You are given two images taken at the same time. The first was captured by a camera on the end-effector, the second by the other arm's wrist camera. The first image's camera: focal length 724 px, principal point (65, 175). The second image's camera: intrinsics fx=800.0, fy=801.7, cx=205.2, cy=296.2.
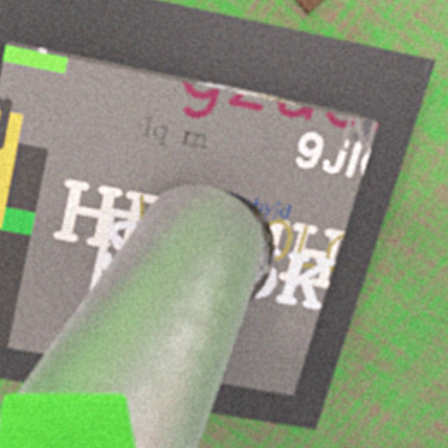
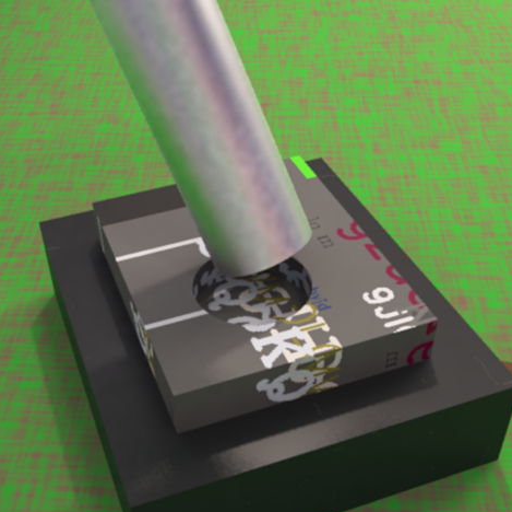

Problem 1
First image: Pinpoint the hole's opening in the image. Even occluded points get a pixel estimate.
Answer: (207, 255)
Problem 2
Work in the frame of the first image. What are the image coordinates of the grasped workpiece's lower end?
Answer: (201, 241)
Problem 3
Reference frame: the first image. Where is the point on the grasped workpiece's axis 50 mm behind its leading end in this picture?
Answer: (140, 358)
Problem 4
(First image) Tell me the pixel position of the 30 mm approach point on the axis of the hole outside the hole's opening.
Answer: (238, 302)
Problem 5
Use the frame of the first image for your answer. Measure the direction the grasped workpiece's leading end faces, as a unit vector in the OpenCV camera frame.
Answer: [0.40, -0.38, 0.83]
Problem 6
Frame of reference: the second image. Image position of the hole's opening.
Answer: (252, 284)
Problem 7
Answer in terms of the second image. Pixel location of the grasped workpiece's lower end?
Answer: (263, 250)
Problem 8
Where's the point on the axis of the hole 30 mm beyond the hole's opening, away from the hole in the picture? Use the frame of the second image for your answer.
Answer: (251, 203)
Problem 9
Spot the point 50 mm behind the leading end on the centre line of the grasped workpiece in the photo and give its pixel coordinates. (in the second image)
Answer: (196, 98)
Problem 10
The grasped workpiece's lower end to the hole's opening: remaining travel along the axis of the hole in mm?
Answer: 8 mm
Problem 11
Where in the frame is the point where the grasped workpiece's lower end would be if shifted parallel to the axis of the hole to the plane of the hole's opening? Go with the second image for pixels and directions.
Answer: (263, 270)
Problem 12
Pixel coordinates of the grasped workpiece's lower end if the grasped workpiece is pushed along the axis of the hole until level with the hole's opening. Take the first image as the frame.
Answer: (194, 231)
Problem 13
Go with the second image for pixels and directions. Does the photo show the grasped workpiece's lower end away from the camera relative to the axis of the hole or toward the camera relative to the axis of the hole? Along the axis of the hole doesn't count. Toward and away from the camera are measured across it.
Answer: away
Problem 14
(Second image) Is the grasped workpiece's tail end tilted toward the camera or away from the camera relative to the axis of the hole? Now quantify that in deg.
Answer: away, 17.0°
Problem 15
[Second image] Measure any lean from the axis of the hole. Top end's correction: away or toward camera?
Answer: toward
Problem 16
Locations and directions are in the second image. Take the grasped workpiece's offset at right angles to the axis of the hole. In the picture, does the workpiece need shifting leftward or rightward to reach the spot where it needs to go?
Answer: It needs shifting leftward.
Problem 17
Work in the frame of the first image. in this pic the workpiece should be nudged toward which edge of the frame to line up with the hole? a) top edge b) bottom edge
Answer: b
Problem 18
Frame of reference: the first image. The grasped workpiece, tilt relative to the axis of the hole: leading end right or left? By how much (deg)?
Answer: right, 25.9°
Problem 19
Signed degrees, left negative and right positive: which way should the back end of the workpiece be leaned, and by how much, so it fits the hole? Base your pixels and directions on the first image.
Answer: +25.9°
